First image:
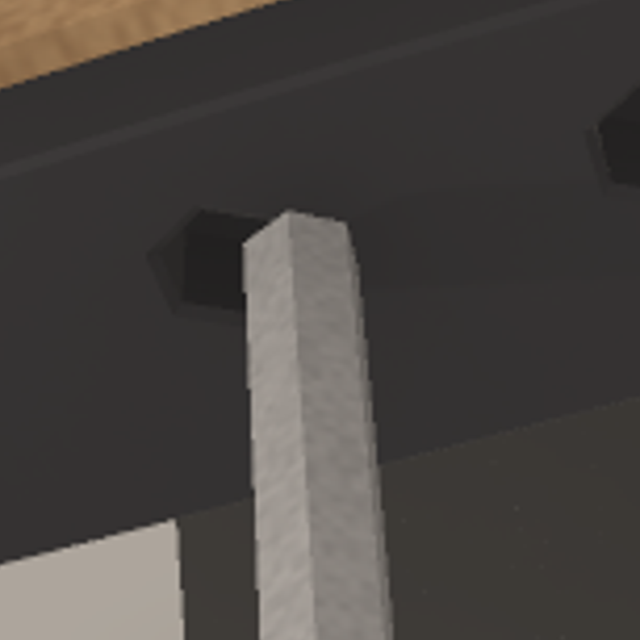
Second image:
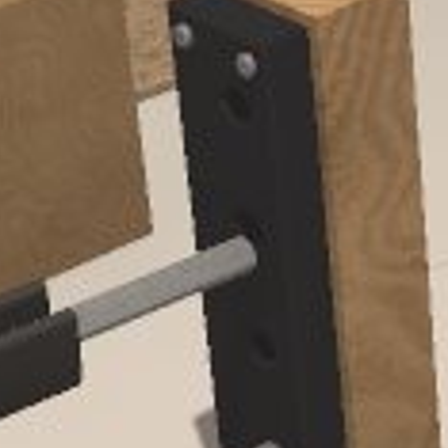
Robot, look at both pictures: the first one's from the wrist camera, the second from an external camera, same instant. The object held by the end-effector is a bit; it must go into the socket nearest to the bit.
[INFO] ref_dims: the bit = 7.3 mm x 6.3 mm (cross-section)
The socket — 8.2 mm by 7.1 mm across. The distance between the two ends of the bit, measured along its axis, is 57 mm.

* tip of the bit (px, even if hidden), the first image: (300, 250)
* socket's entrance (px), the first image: (223, 268)
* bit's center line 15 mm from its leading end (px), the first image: (313, 426)
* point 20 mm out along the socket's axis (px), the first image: (217, 478)
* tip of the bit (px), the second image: (248, 251)
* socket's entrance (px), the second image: (248, 229)
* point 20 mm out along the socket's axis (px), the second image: (167, 270)
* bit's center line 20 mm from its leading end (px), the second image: (161, 288)
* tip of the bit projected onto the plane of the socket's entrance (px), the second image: (250, 250)
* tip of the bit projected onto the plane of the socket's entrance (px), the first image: (300, 246)
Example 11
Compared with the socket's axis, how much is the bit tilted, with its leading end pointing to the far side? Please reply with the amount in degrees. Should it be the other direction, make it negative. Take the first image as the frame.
-6
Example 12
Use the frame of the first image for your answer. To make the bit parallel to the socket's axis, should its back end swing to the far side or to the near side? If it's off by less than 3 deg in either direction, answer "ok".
near side
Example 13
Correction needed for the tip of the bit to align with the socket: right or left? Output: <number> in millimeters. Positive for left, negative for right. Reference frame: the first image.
4.7
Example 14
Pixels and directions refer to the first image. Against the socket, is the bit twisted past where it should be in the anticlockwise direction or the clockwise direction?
clockwise
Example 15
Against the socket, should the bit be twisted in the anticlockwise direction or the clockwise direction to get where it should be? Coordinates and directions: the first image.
anticlockwise
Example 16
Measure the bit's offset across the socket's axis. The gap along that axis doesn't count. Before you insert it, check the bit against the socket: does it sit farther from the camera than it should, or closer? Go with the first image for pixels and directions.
Closer
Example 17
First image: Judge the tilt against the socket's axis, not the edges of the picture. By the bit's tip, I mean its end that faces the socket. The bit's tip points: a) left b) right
a
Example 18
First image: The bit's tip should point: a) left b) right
b
